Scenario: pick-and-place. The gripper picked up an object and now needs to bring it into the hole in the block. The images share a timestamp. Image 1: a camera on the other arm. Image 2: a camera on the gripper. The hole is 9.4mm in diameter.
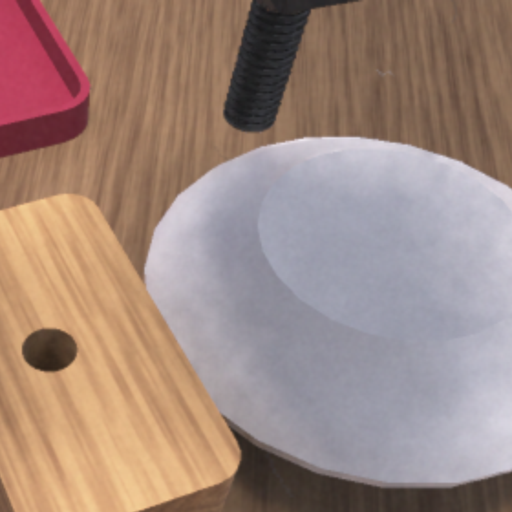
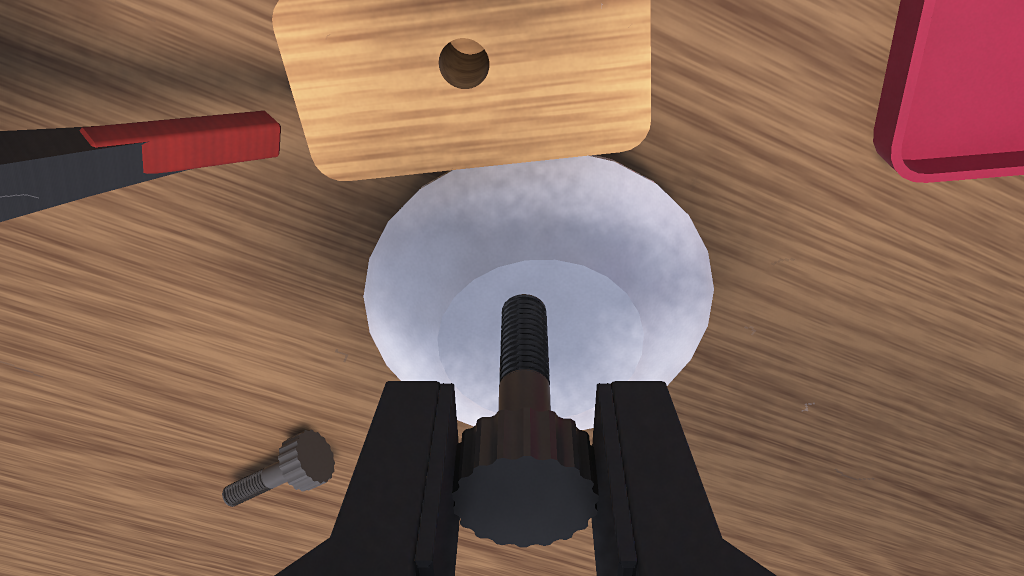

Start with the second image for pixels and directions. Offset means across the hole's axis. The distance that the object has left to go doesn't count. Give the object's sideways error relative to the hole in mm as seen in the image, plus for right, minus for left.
+13 mm
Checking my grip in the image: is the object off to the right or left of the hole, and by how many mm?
Right, 13 mm
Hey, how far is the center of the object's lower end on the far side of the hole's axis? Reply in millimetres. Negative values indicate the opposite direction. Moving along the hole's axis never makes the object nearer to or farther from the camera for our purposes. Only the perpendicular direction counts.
+32
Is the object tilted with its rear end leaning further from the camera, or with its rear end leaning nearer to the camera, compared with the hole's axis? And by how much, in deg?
Further, 3°
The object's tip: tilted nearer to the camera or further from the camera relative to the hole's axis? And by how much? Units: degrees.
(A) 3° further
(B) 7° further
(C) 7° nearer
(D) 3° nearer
D
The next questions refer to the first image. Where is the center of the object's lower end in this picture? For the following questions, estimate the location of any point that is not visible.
(248, 116)
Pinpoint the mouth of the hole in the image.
(49, 349)
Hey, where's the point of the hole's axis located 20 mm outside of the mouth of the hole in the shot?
(50, 266)
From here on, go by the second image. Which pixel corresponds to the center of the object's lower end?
(524, 310)
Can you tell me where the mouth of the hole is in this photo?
(464, 64)
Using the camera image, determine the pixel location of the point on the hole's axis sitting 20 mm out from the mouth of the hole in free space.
(457, 102)
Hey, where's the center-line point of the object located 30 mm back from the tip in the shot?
(524, 445)
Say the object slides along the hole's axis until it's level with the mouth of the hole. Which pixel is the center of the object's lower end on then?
(521, 221)
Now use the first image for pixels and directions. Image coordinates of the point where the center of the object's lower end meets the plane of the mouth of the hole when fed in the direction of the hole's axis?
(213, 267)
